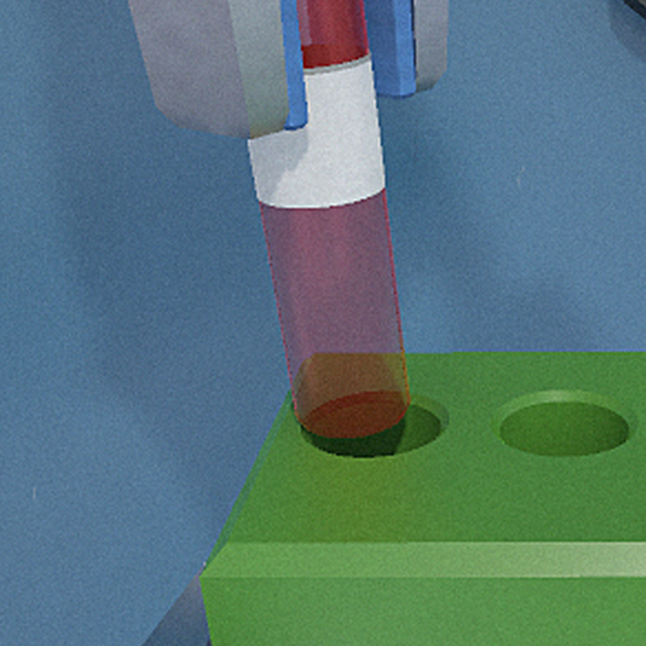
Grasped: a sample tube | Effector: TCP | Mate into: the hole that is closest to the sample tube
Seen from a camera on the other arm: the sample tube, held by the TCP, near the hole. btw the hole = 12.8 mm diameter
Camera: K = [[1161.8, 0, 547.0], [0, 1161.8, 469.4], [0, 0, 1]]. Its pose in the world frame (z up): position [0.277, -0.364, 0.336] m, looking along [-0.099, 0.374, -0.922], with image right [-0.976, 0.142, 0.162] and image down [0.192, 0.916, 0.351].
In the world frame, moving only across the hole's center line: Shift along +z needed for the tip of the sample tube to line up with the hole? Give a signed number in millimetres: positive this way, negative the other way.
+1.5

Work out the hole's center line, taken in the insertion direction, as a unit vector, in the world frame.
[0.11, 0.98, -0.14]

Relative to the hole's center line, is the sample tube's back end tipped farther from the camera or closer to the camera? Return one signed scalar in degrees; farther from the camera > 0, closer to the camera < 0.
-0.3

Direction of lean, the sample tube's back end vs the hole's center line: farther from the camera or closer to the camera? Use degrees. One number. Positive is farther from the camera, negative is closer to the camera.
-0.3

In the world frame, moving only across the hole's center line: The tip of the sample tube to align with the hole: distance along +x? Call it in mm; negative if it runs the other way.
-2.0

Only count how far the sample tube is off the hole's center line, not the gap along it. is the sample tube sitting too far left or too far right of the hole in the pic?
too far left

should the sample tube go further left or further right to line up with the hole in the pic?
further right

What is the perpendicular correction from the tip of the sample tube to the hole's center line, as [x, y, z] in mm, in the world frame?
[-2.0, 0.4, 1.5]

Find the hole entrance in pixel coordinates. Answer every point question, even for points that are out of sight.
[375, 422]

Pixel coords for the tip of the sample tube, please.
[354, 414]

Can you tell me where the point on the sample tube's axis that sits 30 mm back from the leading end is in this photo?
[309, 104]

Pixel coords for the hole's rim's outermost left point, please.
[309, 428]

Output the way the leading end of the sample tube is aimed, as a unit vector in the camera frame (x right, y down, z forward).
[0.05, 0.87, 0.50]

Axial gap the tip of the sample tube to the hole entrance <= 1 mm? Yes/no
Yes

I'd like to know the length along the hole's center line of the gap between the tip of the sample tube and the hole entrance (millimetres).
0.3 mm

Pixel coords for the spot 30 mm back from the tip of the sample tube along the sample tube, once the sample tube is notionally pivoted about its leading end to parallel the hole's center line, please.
[322, 103]

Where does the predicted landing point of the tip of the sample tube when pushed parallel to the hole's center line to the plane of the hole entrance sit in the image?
[354, 417]
